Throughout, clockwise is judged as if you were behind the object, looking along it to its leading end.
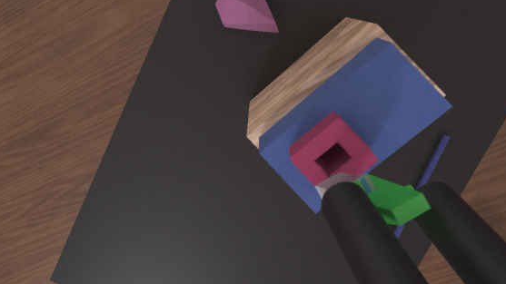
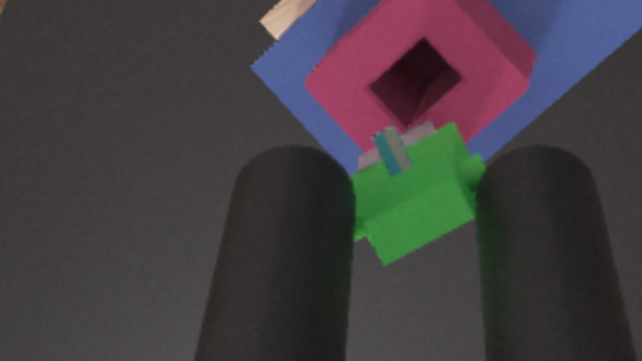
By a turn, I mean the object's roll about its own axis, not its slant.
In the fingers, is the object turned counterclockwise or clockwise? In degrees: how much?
counterclockwise, 27°
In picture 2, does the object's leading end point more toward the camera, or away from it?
away
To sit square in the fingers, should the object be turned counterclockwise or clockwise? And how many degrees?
clockwise, 27°
